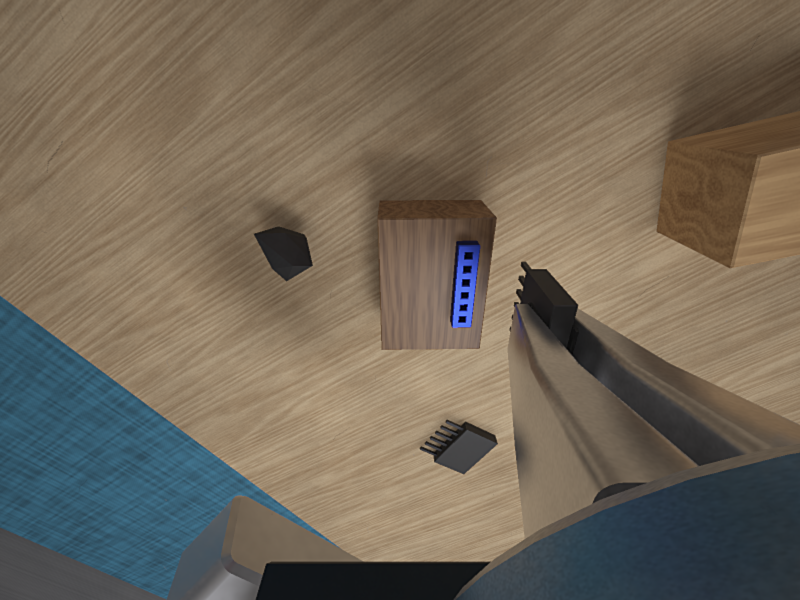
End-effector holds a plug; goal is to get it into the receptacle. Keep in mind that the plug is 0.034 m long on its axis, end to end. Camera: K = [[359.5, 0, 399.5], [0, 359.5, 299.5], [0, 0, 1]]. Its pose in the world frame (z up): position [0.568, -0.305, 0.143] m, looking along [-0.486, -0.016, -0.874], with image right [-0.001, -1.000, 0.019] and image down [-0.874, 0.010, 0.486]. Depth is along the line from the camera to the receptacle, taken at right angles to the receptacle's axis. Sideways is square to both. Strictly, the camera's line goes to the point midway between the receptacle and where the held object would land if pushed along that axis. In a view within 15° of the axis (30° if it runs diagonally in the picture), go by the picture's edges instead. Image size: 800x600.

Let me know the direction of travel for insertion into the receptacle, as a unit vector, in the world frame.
[0.00, 0.00, -1.00]
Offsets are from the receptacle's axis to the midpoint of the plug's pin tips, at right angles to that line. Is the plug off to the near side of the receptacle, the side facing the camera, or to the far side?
far
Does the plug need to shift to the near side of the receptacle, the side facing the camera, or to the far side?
near
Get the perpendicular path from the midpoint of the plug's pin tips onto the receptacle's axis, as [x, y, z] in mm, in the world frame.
[1.1, 17.3, 0.0]
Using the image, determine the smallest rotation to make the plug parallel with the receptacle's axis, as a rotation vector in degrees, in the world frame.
[1, -1, 0]
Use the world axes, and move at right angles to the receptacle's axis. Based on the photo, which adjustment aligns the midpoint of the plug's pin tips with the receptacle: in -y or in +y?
+y
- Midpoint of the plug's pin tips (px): [517, 297]
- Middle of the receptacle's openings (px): [465, 289]
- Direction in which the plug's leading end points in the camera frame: [0.00, -0.48, 0.88]
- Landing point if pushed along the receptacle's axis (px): [513, 291]
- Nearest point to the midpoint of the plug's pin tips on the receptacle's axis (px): [467, 295]
